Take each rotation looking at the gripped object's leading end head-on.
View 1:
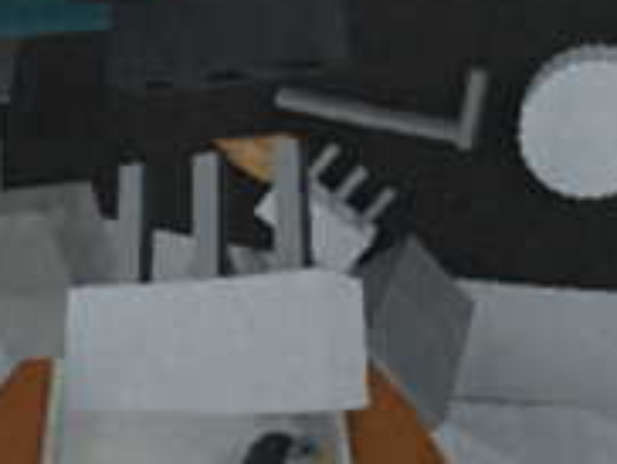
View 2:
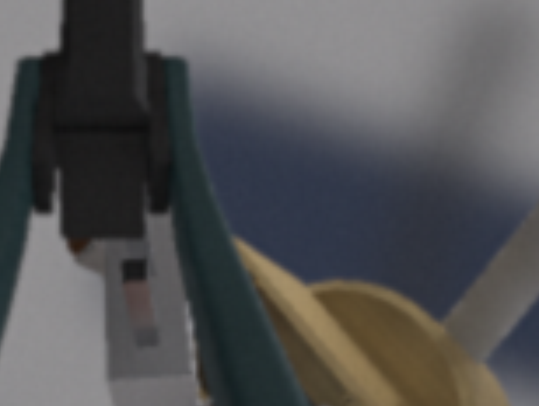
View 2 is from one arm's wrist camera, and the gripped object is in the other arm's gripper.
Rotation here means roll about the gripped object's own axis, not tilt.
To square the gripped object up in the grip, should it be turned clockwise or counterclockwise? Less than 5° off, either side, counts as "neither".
counterclockwise
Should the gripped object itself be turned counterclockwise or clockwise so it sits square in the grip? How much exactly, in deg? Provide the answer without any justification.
29.7° counterclockwise
